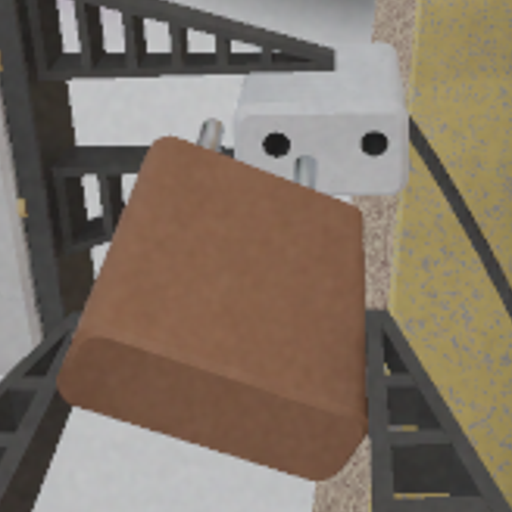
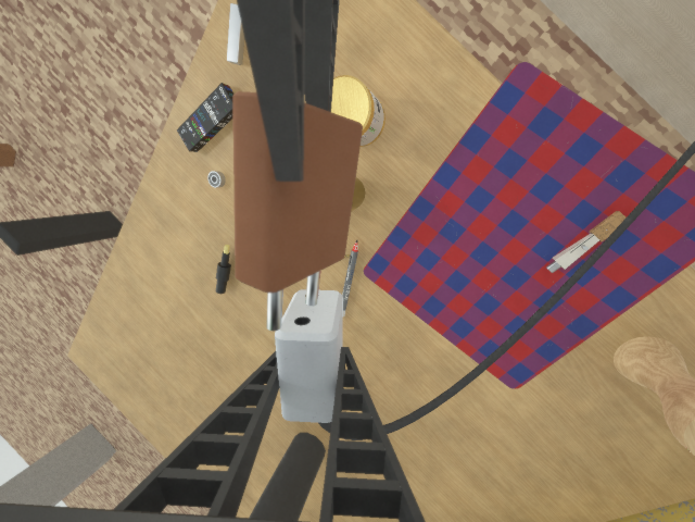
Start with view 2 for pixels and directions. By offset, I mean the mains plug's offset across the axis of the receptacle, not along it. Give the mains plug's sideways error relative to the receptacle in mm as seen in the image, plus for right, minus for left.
-4.7 mm
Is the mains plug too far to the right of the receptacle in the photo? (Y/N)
N
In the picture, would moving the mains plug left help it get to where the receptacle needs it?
No
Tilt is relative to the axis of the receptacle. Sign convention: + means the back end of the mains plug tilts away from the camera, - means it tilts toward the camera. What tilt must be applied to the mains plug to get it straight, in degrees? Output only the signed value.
+2
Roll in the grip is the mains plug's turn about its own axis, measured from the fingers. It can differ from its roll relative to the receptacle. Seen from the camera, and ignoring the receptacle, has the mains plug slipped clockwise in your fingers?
Yes
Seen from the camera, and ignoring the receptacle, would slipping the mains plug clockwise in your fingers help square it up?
No
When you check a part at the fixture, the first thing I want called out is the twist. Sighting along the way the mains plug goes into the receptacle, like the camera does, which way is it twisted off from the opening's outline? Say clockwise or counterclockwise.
clockwise
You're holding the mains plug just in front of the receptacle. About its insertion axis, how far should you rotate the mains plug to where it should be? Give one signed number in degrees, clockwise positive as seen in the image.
-26°
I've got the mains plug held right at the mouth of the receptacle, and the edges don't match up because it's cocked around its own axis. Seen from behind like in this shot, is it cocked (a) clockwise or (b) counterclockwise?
a
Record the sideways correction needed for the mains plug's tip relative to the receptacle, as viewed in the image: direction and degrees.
Right, 7°
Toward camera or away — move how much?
11.4 mm away from the camera.
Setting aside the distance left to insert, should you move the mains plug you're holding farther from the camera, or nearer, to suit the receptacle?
Farther
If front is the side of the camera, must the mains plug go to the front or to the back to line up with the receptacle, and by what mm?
To the back, 11.4 mm.
